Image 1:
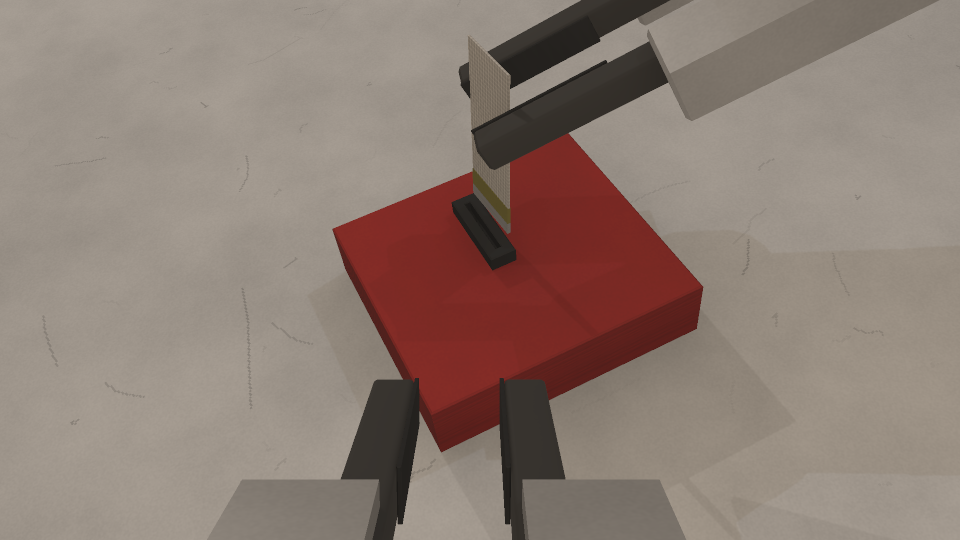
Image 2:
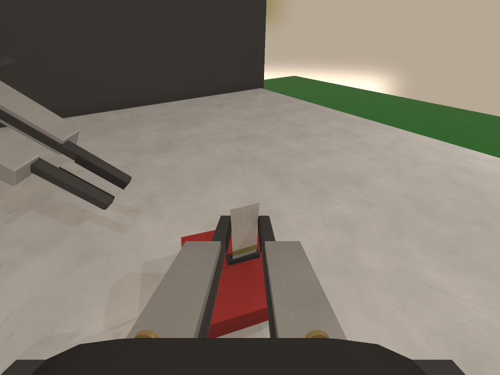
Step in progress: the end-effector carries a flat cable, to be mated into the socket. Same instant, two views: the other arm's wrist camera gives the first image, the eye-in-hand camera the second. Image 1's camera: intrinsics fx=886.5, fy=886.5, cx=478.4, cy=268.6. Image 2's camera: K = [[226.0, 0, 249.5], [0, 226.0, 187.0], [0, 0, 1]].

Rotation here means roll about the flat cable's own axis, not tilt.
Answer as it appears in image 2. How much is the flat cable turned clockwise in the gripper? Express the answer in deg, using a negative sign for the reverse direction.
-21
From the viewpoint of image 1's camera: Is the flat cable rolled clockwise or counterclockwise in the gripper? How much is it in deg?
counterclockwise, 21°
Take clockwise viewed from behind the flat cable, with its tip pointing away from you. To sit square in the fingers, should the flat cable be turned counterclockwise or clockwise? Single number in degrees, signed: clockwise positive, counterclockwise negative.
21
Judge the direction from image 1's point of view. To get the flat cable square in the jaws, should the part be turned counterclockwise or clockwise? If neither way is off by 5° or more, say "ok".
clockwise
